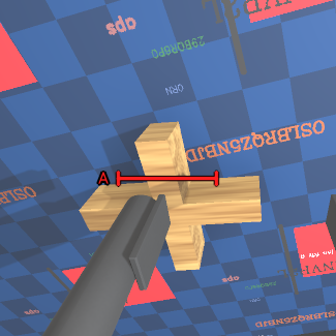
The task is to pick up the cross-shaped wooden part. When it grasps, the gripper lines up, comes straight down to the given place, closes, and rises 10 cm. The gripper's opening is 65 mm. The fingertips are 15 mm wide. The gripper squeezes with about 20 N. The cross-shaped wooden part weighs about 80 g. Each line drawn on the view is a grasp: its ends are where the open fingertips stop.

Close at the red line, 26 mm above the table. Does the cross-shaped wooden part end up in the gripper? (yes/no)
yes
